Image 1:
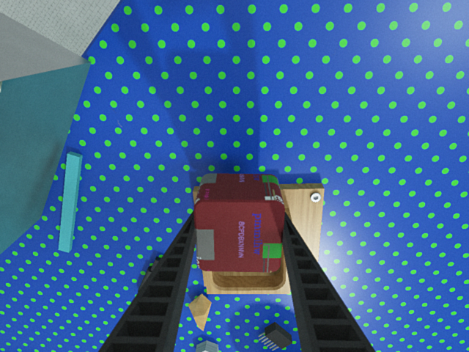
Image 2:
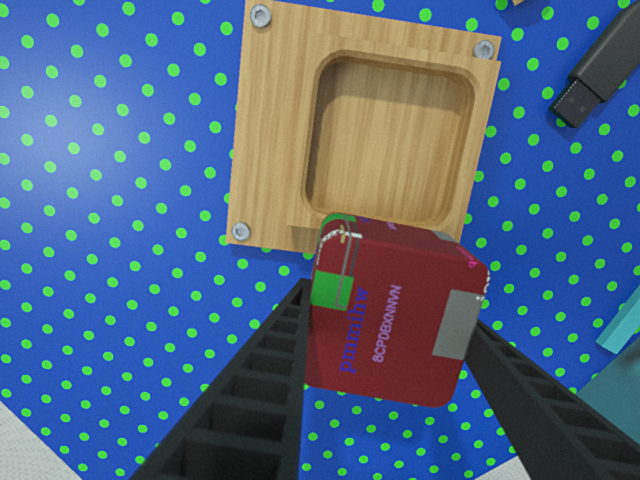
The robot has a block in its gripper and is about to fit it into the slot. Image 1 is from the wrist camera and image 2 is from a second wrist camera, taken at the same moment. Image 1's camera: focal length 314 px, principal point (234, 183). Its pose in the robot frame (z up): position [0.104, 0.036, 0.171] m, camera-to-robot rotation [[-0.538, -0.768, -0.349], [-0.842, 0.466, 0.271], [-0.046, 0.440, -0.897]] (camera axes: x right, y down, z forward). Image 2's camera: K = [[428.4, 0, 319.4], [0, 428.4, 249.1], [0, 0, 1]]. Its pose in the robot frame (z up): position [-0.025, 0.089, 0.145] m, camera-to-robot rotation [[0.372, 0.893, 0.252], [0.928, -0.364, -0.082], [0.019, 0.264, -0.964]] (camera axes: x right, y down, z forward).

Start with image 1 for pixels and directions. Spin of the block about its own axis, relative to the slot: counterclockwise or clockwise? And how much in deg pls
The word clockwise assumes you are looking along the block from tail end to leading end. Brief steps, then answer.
Across its leading end, its midline runs from (203, 206) to (274, 207)
Matched to the slot, that would run from (204, 208) to (274, 205)
So it's rolled about 3° clockwise
=> clockwise, 3°
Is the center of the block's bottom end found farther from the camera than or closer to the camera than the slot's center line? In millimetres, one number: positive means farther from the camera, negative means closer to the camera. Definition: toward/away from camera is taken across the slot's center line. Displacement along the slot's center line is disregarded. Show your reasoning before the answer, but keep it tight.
Leading end at (239, 206), slot at (246, 261)
Gap along the axis ≈ 4.5 mm
Pushed straight in, it lands at (239, 203)
Its miss has a component of 57.8 px closer to the camera
Scale that way ≈ 1.32 px/mm
Offset = 57.8 / 1.32 = 43.8 mm
=> -43.8
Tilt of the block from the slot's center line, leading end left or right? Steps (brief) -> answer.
Leading end at (239, 206)
30 mm back along its center line: (238, 237)
If it were straight, that would be at (237, 237)
The difference has a component of 1.6 px right
At about 2.0 px/mm, that's 1.6 / 2.0 = 0.8 mm
Its tail end leans asin(0.8 / 30) = 2° that way, so its leading end points left
=> left
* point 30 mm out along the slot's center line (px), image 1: (246, 296)
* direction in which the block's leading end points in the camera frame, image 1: [0.02, -0.43, 0.90]
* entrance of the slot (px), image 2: (388, 146)
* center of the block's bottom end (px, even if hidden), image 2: (376, 285)
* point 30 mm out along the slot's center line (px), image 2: (409, 150)
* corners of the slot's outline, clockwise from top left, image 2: (322, 51), (482, 75), (447, 231), (301, 212)
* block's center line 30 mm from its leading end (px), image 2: (389, 324)
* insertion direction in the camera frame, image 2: [-0.02, -0.26, 0.96]
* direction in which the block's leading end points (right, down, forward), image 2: [0.01, -0.27, 0.96]
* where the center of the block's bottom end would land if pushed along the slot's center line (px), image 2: (374, 280)
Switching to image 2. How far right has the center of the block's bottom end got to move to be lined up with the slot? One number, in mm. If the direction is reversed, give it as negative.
+3.1
